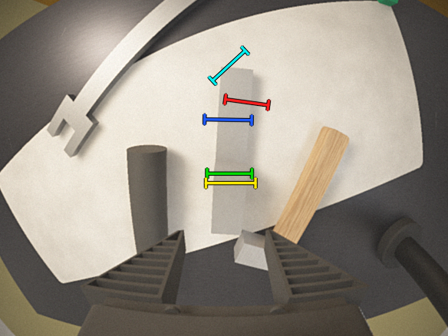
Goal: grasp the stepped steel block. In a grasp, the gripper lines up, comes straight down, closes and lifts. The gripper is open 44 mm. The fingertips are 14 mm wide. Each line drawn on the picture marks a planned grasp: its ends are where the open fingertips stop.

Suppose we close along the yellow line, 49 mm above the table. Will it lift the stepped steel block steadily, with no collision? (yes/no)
no
